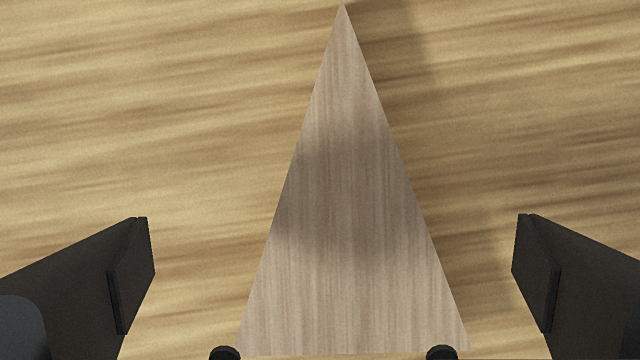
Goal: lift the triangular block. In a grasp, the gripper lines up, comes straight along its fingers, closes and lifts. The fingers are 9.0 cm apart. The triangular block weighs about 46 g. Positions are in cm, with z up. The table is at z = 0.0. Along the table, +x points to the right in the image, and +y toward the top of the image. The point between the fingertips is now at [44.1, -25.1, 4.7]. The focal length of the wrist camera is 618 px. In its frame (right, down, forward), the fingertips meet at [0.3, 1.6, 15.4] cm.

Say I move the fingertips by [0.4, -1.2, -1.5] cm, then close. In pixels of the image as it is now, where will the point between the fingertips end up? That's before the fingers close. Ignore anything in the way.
[346, 271]

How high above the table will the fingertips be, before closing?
3.2 cm

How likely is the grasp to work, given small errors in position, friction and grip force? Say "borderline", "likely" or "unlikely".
unlikely

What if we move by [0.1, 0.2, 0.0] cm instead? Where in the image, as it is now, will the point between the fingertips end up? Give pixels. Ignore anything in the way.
[336, 236]

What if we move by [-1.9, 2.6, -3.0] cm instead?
[266, 128]

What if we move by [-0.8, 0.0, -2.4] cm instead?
[304, 222]

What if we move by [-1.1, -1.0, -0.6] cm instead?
[289, 273]
